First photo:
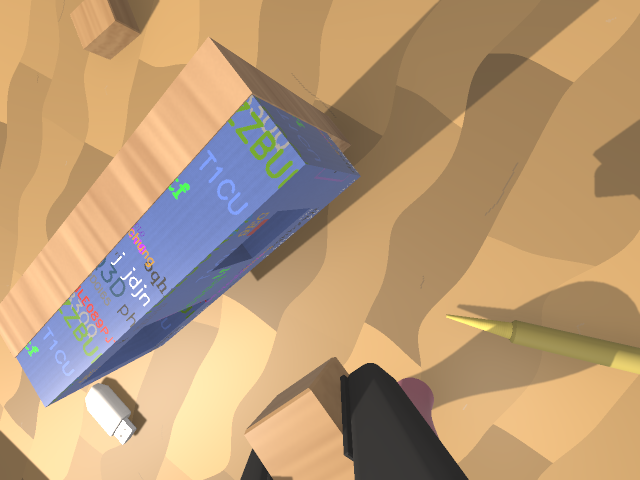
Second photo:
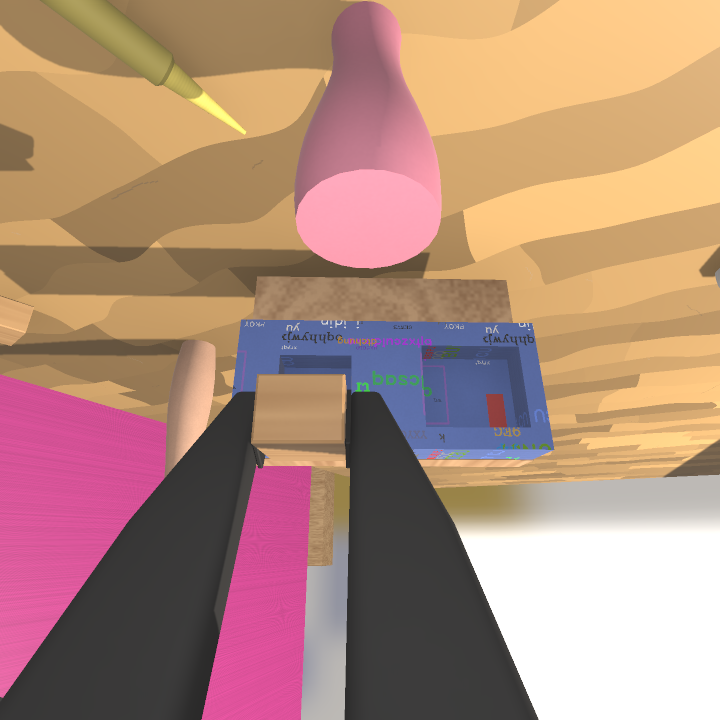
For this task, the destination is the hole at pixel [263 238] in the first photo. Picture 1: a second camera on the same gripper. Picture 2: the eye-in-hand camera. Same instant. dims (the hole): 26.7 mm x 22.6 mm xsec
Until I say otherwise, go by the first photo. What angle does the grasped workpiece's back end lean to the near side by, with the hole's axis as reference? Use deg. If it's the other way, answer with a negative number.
2
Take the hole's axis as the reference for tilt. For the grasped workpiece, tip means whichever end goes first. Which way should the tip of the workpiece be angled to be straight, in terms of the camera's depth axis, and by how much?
Toward the camera, 2°
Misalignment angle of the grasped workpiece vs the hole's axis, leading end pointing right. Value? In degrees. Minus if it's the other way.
-1
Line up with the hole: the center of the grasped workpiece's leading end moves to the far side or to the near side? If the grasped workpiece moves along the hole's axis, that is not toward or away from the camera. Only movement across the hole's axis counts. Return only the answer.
far side
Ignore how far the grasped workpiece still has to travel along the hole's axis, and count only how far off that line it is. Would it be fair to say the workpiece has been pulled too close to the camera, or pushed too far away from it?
pulled
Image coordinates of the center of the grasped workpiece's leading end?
(290, 391)
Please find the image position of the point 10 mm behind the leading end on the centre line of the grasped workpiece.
(319, 432)
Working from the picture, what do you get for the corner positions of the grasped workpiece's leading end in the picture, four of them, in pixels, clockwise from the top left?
(277, 395), (332, 357), (308, 387), (245, 429)
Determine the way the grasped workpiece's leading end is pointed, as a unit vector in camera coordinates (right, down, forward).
[-0.60, -0.78, 0.16]
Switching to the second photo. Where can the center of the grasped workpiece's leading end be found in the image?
(311, 432)
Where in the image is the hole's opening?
(314, 383)
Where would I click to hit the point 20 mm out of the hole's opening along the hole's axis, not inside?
(310, 362)
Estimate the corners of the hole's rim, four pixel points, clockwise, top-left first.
(280, 354), (351, 355), (351, 414), (275, 413)
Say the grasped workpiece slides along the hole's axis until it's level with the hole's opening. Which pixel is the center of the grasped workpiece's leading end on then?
(319, 456)
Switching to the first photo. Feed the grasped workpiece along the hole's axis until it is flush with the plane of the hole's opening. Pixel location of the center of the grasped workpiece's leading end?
(198, 258)
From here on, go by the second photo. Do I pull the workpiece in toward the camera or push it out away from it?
Push it out away from the camera, 26.1 mm.
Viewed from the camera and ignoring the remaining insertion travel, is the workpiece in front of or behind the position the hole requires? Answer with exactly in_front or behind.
in_front
